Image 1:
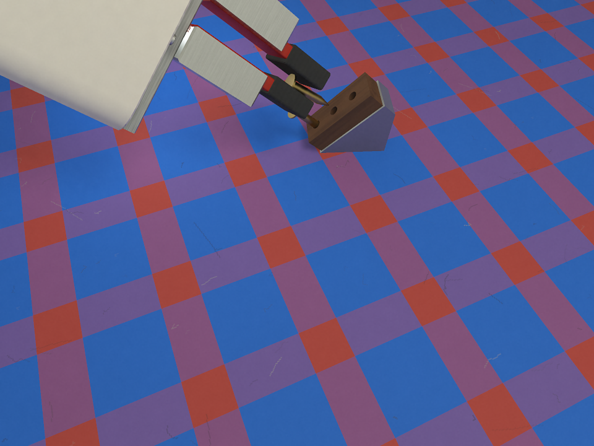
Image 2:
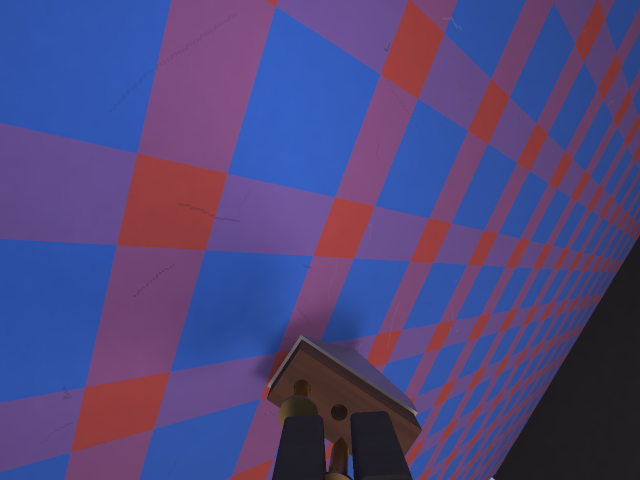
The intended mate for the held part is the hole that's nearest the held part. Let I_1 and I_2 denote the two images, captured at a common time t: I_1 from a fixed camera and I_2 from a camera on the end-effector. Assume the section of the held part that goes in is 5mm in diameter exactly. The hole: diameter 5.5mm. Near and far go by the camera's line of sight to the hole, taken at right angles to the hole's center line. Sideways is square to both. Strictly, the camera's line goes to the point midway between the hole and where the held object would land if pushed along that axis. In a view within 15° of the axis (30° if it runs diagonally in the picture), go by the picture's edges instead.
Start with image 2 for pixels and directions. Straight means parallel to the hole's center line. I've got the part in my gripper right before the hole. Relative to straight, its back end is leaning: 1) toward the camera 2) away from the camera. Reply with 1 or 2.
1

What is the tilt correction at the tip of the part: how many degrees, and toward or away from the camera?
4.2° toward the camera

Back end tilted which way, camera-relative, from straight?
Toward the camera.

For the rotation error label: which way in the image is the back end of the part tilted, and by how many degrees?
Left, 5.5°

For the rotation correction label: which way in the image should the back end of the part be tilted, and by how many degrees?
Right, 5.5°

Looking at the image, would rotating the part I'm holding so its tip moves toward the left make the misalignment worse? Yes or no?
No

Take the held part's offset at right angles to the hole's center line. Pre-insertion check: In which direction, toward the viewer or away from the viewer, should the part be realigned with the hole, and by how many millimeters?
Toward the viewer, 4.1 mm
